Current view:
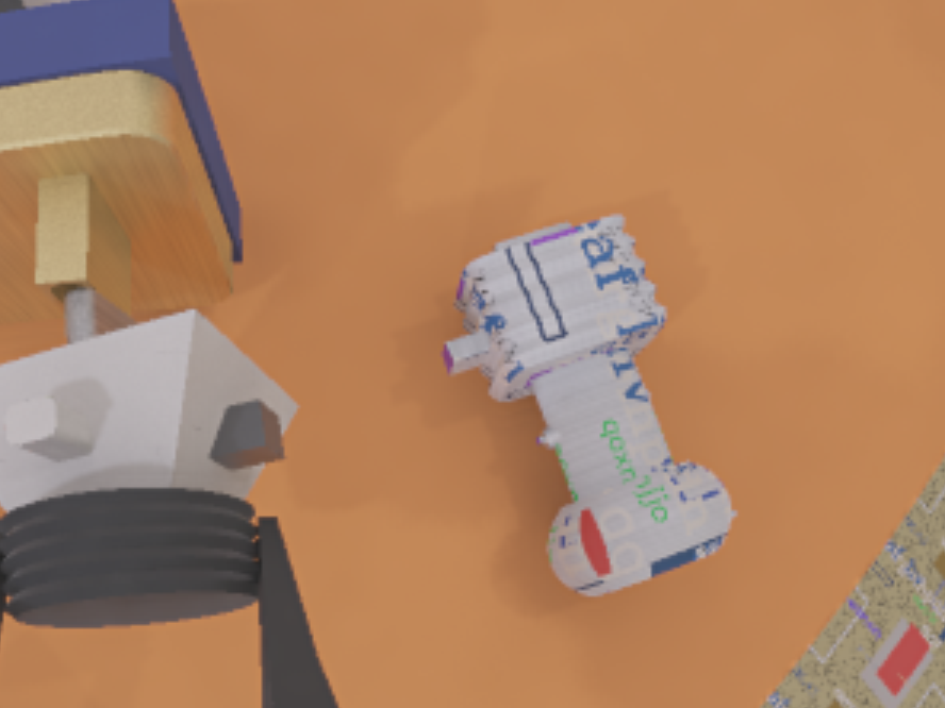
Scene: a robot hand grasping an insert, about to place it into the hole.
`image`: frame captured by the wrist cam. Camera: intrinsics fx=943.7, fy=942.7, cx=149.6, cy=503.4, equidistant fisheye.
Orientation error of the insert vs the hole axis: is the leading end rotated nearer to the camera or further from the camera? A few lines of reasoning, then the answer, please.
If it were straight, the insert would be seen about 71° from end-on
It's seen about 66° from end-on
Its tail end leans 71 - 66 = 5° nearer to the camera, so its leading end points further from the camera
So: further
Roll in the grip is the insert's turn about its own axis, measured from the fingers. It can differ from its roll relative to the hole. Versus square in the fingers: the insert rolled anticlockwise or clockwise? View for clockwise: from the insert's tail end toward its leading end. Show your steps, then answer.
Across its leading end, its midline runs from (95, 319) to (123, 311)
Square in the fingers, that would run from (93, 317) to (124, 313)
So it's rolled about 21° anticlockwise
So: anticlockwise
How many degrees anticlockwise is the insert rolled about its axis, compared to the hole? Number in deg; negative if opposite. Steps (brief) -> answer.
Across its leading end, its midline runs from (95, 319) to (123, 311)
Matched to the hole, that would run from (93, 318) to (124, 312)
So it's rolled about 12° anticlockwise
So: 12
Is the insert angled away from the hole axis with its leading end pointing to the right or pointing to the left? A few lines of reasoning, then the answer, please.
Leading end at (109, 315)
50 mm back along its center line: (136, 572)
If it were straight, that would be at (108, 576)
The difference has a component of 27.0 px to the right
At about 5.54 px/mm, that's 27.0 / 5.54 = 4.9 mm
Its tail end leans asin(4.9 / 50) = 6° that way, so its leading end points to the left
So: left
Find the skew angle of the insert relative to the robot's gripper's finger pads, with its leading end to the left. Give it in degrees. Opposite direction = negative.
7
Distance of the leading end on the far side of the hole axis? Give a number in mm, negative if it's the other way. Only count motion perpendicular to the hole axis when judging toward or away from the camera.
-1.2
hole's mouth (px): (86, 311)
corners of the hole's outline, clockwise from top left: (45, 286), (81, 282), (122, 332), (90, 335)
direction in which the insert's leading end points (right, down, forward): [-0.11, -0.97, 0.22]
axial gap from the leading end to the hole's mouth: 1.4 mm
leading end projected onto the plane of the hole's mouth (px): (109, 309)
